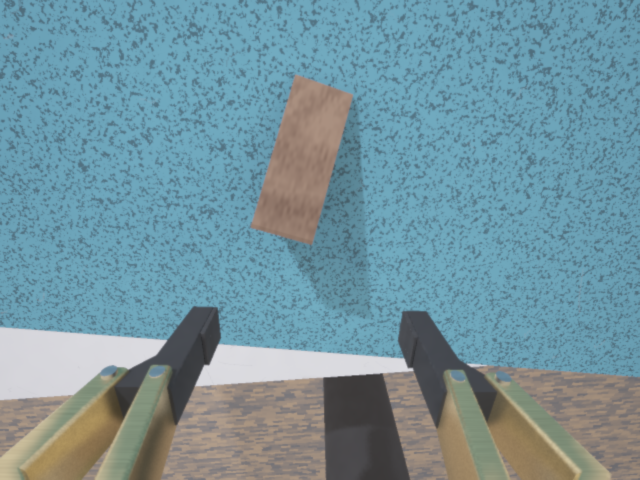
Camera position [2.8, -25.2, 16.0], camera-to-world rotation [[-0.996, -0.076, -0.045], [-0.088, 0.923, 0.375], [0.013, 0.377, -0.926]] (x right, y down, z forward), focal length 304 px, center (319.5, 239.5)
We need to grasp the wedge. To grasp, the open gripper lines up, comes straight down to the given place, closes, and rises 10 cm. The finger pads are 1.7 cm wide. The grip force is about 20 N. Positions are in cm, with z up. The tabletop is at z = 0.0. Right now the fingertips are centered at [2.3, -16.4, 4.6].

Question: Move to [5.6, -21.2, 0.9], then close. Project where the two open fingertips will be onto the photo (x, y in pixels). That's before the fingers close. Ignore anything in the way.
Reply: [172, 192] and [335, 196]

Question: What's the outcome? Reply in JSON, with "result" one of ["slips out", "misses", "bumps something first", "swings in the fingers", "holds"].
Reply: {"result": "holds"}

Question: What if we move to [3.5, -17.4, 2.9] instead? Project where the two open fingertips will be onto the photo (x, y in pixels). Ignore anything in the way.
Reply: [206, 282] and [372, 285]

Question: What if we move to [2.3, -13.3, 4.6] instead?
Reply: [222, 373] and [388, 375]
